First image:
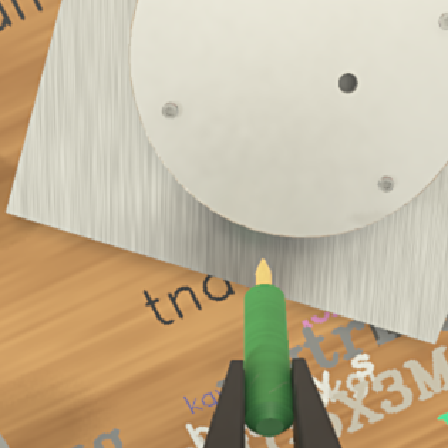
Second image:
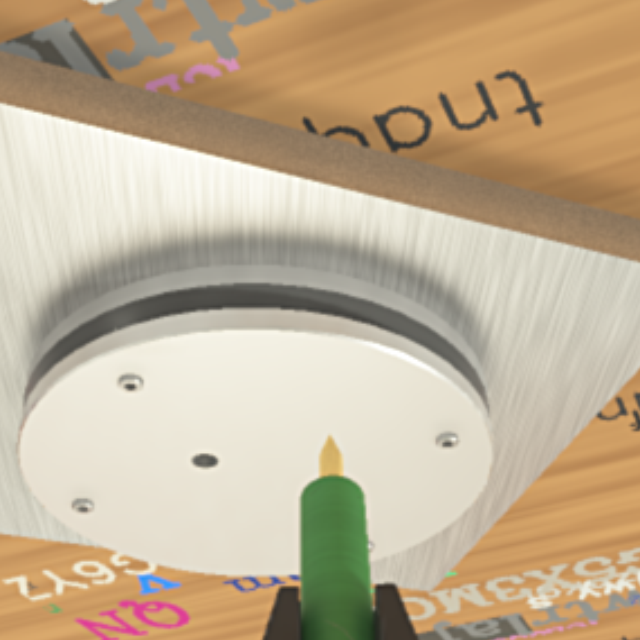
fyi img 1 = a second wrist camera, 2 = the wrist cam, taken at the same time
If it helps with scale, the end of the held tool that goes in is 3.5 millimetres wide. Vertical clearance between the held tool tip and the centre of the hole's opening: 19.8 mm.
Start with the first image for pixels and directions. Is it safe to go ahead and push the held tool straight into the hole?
No. Swing the held tool's rear end 20° up in the image, pivoting on its leading end. Move the held tool 21.8 mm right and 38.1 mm up in the image. Then guide it straight in.
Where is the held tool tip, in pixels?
x=262, y=259
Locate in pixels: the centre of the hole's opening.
x=348, y=83
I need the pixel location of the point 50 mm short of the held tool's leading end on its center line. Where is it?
x=269, y=425
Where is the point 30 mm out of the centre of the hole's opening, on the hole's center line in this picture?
x=367, y=92
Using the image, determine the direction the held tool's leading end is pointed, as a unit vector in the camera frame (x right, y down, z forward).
[-0.07, -0.59, 0.81]
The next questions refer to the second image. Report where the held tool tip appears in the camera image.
x=329, y=436
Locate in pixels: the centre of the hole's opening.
x=205, y=460
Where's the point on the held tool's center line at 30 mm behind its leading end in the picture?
x=335, y=577
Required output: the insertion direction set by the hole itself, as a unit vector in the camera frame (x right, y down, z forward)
[-0.05, -0.83, 0.55]
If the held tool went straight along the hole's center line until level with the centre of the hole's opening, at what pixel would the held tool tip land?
x=327, y=328
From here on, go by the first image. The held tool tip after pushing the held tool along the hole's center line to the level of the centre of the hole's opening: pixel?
x=260, y=237
